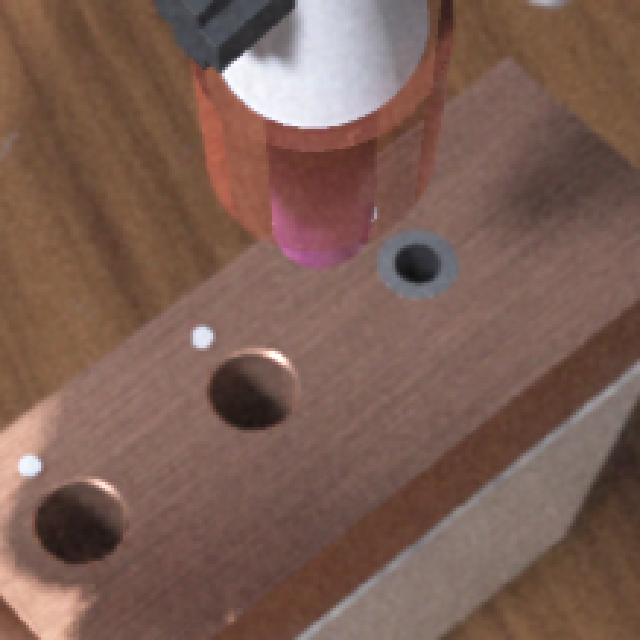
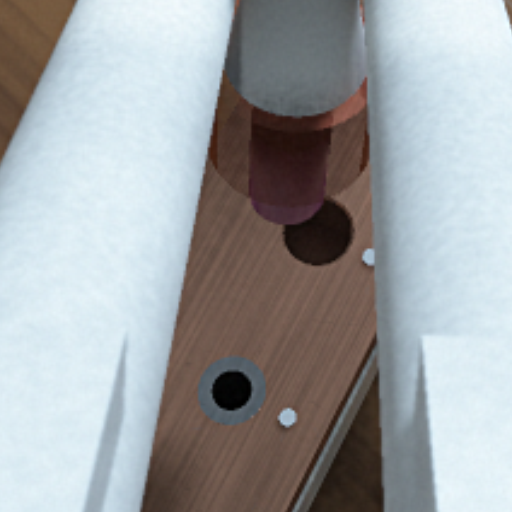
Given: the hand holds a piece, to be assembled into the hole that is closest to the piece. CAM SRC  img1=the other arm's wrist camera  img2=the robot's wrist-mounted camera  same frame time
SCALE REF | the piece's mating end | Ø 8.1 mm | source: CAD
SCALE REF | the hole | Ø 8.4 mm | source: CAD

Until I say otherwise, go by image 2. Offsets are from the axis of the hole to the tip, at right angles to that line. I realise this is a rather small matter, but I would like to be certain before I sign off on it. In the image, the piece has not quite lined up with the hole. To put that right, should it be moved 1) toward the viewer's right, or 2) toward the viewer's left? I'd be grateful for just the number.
1

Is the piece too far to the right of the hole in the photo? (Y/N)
N

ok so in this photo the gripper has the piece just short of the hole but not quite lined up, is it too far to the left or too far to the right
too far to the left

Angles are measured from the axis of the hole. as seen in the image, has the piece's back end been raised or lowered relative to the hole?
it's been raised.

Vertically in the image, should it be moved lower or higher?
Higher

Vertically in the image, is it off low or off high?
Low

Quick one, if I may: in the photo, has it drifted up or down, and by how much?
Down, 2.2 mm
